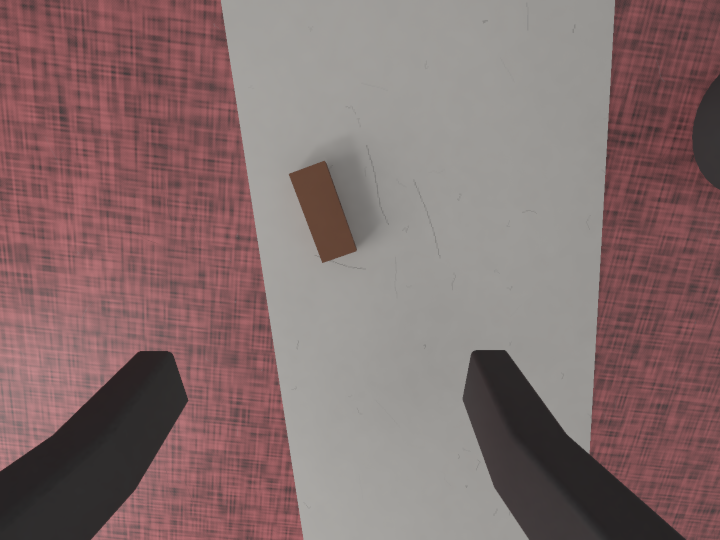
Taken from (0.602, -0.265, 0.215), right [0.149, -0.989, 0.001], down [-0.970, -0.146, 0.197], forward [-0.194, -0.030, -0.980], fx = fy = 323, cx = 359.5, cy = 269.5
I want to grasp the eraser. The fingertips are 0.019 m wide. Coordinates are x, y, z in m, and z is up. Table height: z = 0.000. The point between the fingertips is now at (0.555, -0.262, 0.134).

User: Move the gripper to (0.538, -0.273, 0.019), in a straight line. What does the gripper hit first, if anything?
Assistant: Nothing

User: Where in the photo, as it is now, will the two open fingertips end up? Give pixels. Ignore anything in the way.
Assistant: (297, 309) and (419, 308)
